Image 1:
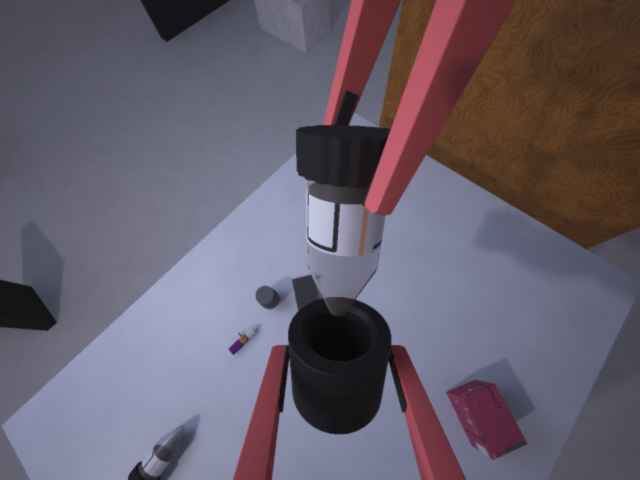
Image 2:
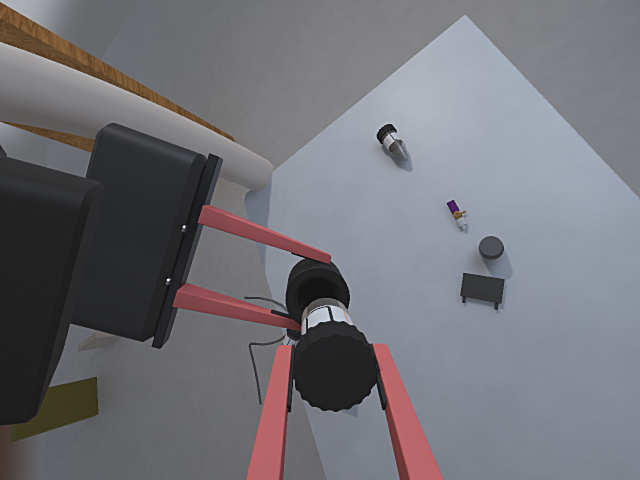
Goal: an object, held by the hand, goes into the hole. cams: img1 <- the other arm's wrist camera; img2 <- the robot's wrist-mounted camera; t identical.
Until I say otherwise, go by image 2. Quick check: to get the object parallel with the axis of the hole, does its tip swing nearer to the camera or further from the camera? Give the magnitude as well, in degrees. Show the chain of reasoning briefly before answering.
Tip at (322,303)
50 mm back along its center line: (331,348)
If it were straight, that would be at (331,345)
The difference has a component of 3.6 px further from the camera
At about 2.15 px/mm, that's 3.6 / 2.15 = 1.7 mm
Its rear end leans asin(1.7 / 50) = 2° that way, so its tip points nearer to the camera
So: further, 2°
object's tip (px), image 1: (337,310)
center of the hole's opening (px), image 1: (339,329)
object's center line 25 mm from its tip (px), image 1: (342,256)
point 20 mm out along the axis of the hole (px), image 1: (341,290)
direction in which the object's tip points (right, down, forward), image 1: [-0.03, 0.88, 0.47]
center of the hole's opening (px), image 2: (317,299)
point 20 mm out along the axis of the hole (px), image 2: (320,311)
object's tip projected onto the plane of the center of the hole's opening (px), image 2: (321,298)
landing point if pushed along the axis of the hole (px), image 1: (337,326)
